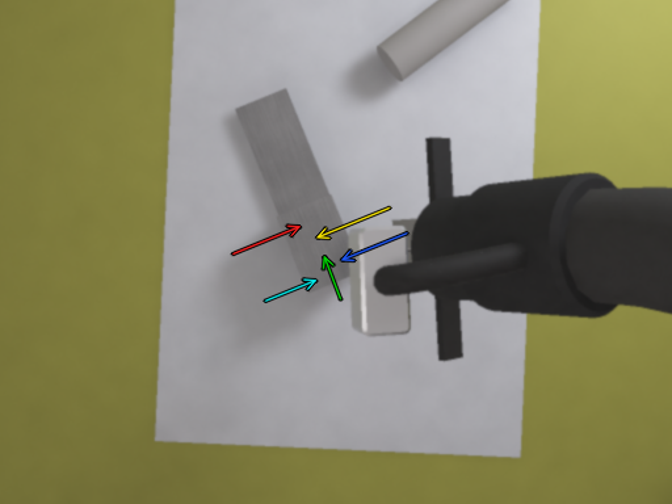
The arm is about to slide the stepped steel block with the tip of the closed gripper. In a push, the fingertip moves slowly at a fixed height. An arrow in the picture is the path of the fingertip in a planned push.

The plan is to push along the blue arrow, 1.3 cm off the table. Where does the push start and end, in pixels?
From [407, 233] to [342, 259]

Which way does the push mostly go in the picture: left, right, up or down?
left

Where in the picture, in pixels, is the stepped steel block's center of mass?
[310, 221]

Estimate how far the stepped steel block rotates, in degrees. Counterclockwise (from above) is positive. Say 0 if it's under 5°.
-10
